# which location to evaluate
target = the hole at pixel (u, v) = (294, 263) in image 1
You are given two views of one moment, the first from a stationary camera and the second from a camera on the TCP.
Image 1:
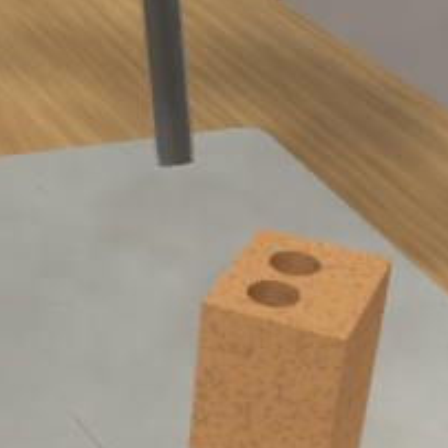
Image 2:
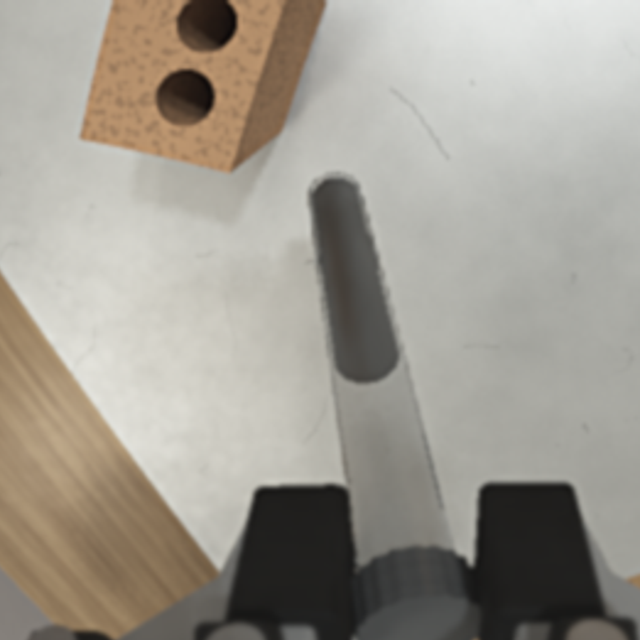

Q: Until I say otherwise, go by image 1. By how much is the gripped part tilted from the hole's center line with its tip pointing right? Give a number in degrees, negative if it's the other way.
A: 10

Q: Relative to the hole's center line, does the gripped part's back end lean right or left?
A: Left

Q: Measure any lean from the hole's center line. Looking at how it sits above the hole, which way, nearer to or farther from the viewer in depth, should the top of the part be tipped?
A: Toward the viewer

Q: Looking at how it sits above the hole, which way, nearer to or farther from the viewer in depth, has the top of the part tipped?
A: Away from the viewer

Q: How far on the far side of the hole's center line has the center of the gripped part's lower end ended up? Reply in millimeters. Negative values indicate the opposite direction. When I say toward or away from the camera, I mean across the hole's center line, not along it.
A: 17.9
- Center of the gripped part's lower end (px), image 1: (175,162)
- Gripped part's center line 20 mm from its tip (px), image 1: (168,81)
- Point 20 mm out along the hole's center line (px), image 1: (304,187)
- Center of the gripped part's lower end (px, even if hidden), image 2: (334,194)
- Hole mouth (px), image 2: (185,97)
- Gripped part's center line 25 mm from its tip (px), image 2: (347,260)
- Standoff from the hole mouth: 15.3 mm
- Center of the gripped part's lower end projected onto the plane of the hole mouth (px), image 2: (341,179)
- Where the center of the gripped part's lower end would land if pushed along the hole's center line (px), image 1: (171,217)

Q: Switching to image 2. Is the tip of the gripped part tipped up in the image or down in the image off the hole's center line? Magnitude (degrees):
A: Up, 13°

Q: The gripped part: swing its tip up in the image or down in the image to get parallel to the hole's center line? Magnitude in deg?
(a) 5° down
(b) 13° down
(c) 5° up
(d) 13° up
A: b
